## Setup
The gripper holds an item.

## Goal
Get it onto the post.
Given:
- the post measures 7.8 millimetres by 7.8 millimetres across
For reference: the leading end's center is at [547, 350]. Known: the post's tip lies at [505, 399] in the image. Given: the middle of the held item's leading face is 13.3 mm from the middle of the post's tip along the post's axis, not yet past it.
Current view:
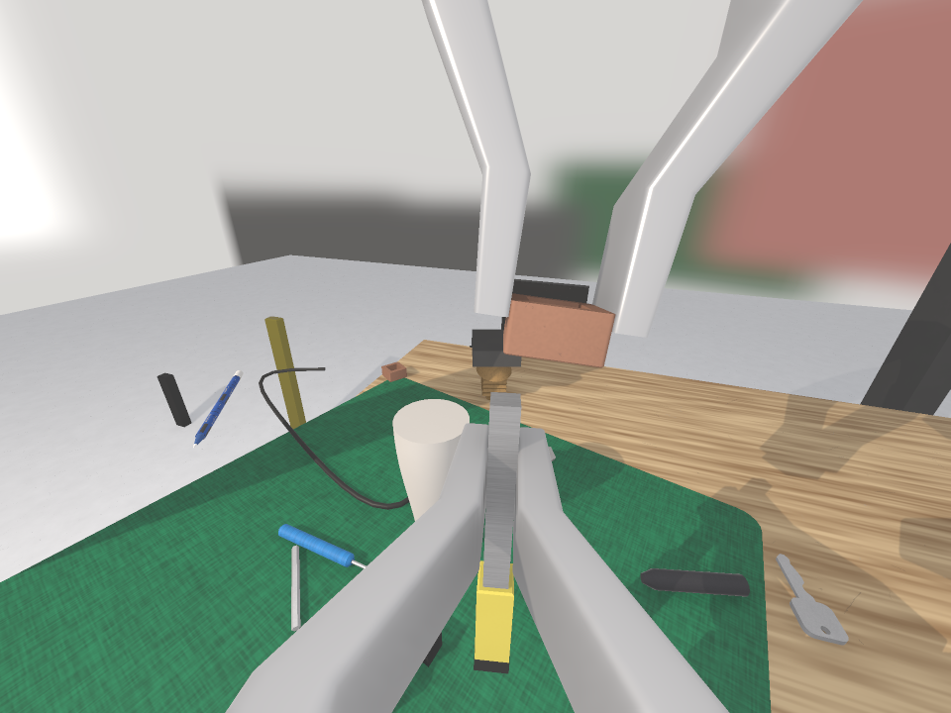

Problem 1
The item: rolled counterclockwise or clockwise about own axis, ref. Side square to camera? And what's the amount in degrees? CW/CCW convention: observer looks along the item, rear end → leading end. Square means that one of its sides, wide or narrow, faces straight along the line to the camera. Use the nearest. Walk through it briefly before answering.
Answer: Across its leading end, its midline runs from [503, 343] to [592, 356]
Square to the camera, that would run from [503, 342] to [593, 358]
So it's rolled about 9° counterclockwise
=> 9 degrees counterclockwise

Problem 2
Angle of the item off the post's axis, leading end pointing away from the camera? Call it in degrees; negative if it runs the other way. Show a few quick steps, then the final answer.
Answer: Leading end at [547, 350]
10 mm back along its center line: [554, 309]
If it were straight, that would be at [551, 310]
The difference has a component of 0.9 px away from the camera
At about 0.9 px/mm, that's 0.9 / 0.9 = 1.0 mm
Its rear end leans asin(1.0 / 10) = 6° that way, so its leading end points towards the camera
=> -6

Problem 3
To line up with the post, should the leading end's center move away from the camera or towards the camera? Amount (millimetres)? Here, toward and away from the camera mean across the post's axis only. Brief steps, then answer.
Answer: Leading end at [547, 350], post at [505, 399]
Gap along the axis ≈ 13.3 mm
Pushed straight on, it lands at [543, 398]
Its miss has a component of 4.3 px away from the camera
Scale that way ≈ 1.71 px/mm
Offset = 4.3 / 1.71 = 2.5 mm
=> 2.5 mm towards

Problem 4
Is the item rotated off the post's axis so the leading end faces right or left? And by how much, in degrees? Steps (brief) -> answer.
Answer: Leading end at [547, 350]
10 mm back along its center line: [554, 309]
If it were straight, that would be at [551, 310]
The difference has a component of 3.8 px right
At about 4.26 px/mm, that's 3.8 / 4.26 = 0.9 mm
Its rear end leans asin(0.9 / 10) = 5° that way, so its leading end points left
=> 5 degrees left

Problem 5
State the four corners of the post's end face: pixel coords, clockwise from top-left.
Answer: [491, 392], [520, 393], [521, 407], [489, 405]

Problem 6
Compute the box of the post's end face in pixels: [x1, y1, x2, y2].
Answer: [489, 392, 521, 407]

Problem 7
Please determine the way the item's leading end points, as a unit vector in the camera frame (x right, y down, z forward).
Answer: [-0.13, 0.96, 0.25]

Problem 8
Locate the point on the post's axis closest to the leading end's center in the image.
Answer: [508, 350]
